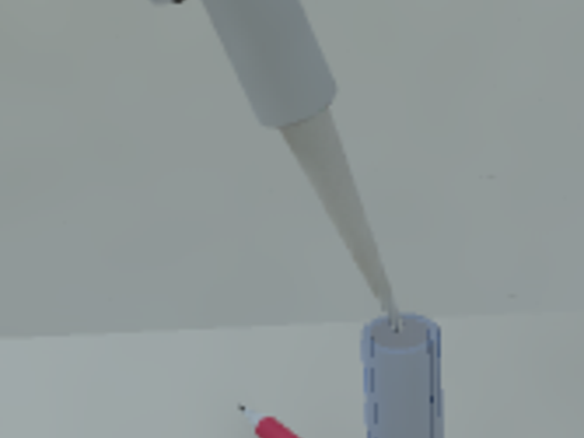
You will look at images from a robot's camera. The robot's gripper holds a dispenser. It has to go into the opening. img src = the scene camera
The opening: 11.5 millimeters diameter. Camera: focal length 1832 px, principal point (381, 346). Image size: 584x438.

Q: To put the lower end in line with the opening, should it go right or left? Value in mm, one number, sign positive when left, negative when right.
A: -0.2

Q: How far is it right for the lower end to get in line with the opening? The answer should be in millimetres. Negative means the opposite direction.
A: 0.2

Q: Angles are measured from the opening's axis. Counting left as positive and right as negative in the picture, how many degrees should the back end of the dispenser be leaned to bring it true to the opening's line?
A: -19°

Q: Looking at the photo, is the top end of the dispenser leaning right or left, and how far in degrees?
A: Left, 19°
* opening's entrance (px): (400, 333)
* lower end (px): (399, 329)
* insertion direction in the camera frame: [0.04, 0.86, 0.52]
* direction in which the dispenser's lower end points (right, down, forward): [0.36, 0.78, 0.51]
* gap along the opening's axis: 0.5 mm
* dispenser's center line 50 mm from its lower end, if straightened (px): (388, 84)
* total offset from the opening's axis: 0.8 mm
